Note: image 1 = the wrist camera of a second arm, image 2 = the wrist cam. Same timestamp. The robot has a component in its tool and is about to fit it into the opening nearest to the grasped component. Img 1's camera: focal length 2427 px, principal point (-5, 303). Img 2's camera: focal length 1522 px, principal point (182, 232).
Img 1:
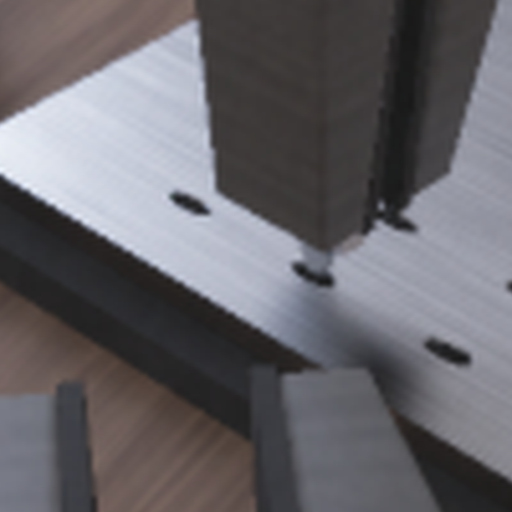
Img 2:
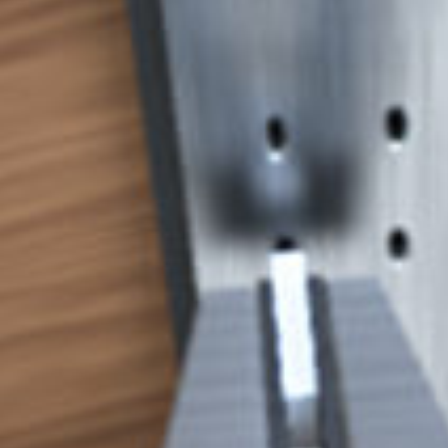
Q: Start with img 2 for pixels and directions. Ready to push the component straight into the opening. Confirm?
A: Yes. It's lined up and straight, so guide it straight in.
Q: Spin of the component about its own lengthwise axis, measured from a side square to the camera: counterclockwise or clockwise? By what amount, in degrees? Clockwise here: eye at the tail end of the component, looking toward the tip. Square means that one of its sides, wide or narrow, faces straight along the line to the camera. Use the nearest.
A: Hard to tell from this view: somewhere between 9° clockwise and 24° counterclockwise. A closer look or another angle would help.
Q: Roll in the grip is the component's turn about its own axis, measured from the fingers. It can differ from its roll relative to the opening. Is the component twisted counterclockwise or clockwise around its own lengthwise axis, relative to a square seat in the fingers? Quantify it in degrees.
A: Unclear from this view: somewhere between 12° clockwise and 18° counterclockwise. A closer look or another angle would help.
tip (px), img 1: (315, 269)
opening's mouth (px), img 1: (314, 274)
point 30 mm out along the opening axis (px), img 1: (338, 31)
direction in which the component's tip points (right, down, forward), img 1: [0.00, 0.79, 0.62]
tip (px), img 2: (286, 258)
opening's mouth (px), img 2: (285, 255)
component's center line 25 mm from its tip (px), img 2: (301, 402)
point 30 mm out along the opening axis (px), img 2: (302, 432)
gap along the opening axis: 0.6 mm
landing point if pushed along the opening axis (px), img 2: (286, 255)
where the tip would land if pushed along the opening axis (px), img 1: (314, 273)
